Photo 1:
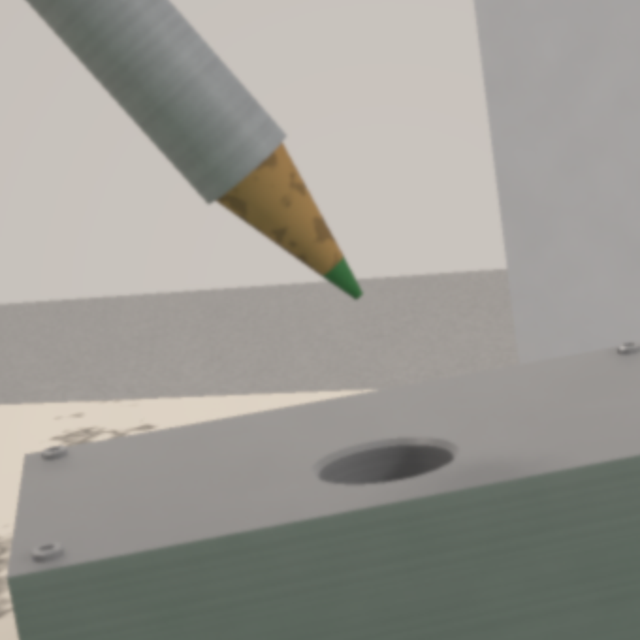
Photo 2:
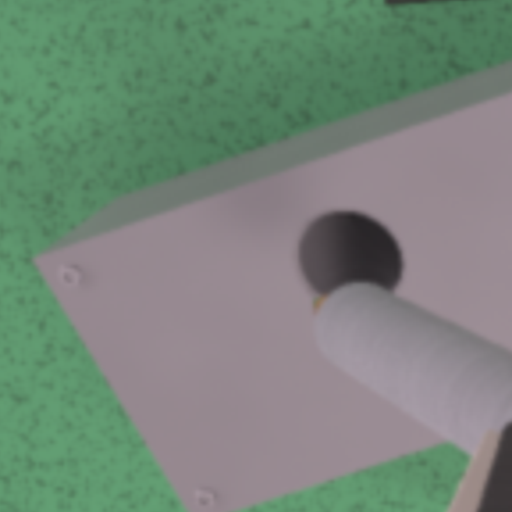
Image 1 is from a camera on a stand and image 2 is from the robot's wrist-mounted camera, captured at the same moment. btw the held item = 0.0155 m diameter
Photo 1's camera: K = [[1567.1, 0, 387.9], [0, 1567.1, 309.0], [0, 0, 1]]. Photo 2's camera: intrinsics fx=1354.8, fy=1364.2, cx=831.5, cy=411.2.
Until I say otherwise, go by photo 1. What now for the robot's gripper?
Tilt the held item's back end 33 degrees to the right and 2 degrees away from the viewer, pivoting on its leading end. Then guide it straight in.
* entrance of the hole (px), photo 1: [385, 459]
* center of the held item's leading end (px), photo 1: [359, 296]
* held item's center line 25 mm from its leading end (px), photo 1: [249, 171]
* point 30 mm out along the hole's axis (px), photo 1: [357, 270]
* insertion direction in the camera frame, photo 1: [0.14, 0.97, 0.19]
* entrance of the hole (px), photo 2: [349, 261]
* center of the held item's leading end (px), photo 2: [316, 302]
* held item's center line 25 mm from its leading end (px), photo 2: [359, 326]
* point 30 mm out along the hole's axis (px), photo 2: [311, 314]
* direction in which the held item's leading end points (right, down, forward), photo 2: [-0.59, -0.23, 0.77]
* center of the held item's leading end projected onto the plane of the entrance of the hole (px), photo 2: [350, 257]
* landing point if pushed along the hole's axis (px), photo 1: [383, 461]

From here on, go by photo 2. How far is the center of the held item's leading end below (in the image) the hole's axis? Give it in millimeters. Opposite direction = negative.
-1
